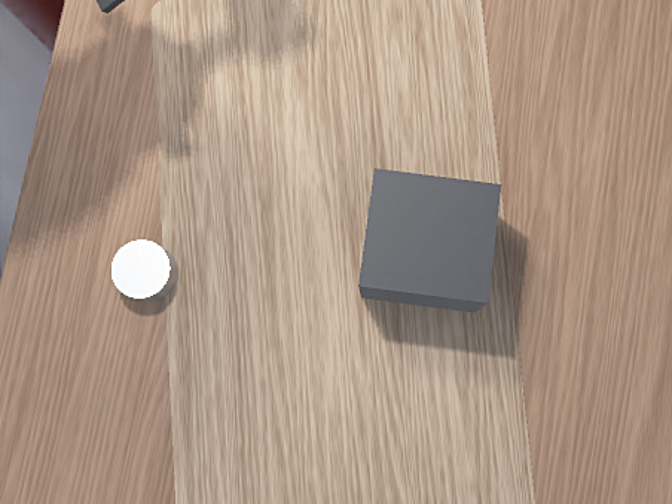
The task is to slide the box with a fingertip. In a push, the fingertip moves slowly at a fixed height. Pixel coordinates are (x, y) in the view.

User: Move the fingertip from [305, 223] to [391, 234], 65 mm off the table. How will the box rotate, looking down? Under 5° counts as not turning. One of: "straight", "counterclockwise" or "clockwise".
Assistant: straight

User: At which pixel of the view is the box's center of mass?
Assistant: [427, 244]
